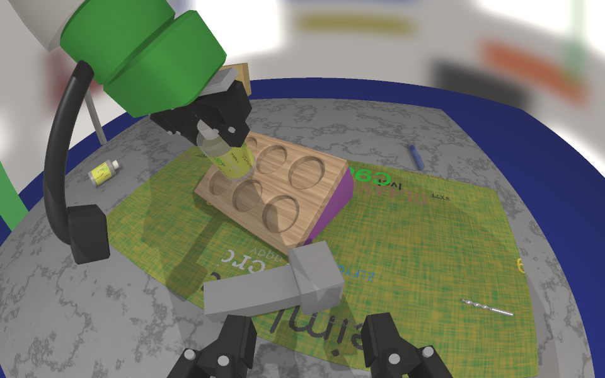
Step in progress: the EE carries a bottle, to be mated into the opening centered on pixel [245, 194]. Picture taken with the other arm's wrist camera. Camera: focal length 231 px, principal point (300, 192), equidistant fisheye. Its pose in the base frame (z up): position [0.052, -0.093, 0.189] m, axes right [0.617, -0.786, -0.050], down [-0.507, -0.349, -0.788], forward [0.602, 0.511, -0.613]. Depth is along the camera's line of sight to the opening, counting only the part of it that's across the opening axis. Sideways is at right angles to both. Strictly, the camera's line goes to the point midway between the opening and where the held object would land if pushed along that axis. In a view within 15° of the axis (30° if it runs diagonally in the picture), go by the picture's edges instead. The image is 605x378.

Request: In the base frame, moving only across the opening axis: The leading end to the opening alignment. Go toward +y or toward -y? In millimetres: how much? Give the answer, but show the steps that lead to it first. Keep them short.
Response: Move toward the bottom of the picture ≈ 17.8 mm, along [-0.86, 0.18, -0.48]
Move further from the camera ≈ 6.0 mm, along [0.16, 0.98, 0.09]
y: 17.8 × 0.18 + 6.0 × 0.98 = 9.1 mm
So: +y, 9.1 mm

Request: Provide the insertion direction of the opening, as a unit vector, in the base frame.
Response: [0.49, 0.00, -0.87]

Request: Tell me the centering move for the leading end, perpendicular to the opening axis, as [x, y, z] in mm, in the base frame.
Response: [-14.3, 9.1, -8.0]

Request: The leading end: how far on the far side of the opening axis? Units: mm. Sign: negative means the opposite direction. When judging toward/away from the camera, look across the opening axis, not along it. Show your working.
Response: Leading end at (240, 166), opening at (245, 194)
Gap along the axis ≈ 38.3 mm
Pushed straight in, it lands at (259, 184)
Its miss has a component of 3.9 px nearer to the camera
Scale that way ≈ 0.66 px/mm
Offset = 3.9 / 0.66 = 5.9 mm
So: -5.9

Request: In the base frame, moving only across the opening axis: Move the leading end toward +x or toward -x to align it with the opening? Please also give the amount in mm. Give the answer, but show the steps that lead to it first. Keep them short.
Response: Move toward the bottom of the picture ≈ 17.8 mm, along [-0.86, 0.18, -0.48]
Move further from the camera ≈ 6.0 mm, along [0.16, 0.98, 0.09]
x: 17.8 × -0.86 + 6.0 × 0.16 = -14.3 mm
So: -x, 14.3 mm

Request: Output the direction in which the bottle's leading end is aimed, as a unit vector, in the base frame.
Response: [0.44, 0.18, -0.88]

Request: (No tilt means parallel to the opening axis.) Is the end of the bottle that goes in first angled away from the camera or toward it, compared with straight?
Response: away

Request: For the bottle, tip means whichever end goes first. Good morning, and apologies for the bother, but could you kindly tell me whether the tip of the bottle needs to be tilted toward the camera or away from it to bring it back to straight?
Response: Toward
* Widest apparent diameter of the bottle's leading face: 31 px
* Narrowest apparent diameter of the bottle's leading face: 23 px
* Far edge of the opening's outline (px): (236, 185)
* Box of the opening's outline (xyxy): [231, 178, 261, 210]
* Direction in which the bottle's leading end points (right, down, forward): [0.17, 0.40, 0.90]
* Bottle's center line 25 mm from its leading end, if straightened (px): (226, 152)
